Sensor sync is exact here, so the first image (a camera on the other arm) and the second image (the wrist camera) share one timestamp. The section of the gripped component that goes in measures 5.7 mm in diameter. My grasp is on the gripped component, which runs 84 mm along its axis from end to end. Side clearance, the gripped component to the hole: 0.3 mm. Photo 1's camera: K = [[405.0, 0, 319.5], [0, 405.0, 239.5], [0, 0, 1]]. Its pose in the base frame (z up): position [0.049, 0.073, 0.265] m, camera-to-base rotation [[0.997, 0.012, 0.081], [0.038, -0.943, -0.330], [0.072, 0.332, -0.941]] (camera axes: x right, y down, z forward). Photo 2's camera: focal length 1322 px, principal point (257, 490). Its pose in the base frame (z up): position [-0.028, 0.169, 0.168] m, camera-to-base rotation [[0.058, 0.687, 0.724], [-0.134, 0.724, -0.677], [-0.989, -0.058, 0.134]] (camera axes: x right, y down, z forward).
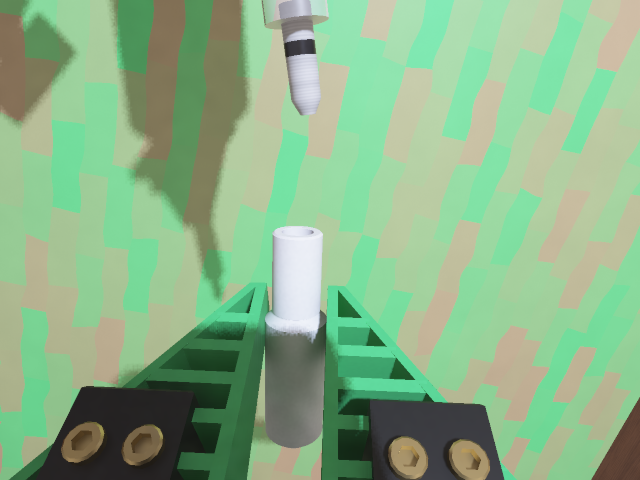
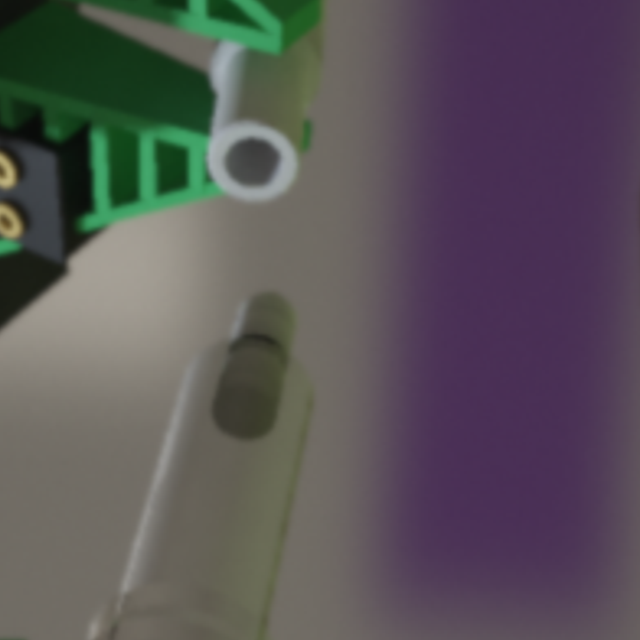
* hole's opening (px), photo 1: (297, 231)
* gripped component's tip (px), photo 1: (308, 114)
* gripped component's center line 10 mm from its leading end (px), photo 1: (301, 57)
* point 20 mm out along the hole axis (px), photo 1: (299, 126)
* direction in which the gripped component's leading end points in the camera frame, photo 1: [0.12, 0.94, 0.33]
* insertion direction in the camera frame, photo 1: [-0.03, 0.96, 0.27]
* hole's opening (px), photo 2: (253, 163)
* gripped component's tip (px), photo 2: (271, 304)
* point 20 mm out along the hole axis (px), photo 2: (238, 277)
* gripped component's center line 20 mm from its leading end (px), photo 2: (241, 421)
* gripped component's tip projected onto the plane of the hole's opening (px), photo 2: (284, 175)
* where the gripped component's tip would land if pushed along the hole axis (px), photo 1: (305, 227)
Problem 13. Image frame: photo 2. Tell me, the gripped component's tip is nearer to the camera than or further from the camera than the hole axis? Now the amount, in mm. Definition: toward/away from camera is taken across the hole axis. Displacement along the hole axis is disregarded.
1.1 mm further
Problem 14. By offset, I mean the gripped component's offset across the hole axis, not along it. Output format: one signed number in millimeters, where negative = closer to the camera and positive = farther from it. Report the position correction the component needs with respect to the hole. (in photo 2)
-1.1
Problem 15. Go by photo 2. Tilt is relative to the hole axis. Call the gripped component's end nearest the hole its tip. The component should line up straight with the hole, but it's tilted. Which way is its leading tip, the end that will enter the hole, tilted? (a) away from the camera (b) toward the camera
a
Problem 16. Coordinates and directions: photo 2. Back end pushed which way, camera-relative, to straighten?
Away from the camera.
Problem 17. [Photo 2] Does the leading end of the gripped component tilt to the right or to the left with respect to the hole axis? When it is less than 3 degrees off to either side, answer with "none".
right
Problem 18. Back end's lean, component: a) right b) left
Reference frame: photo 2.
b
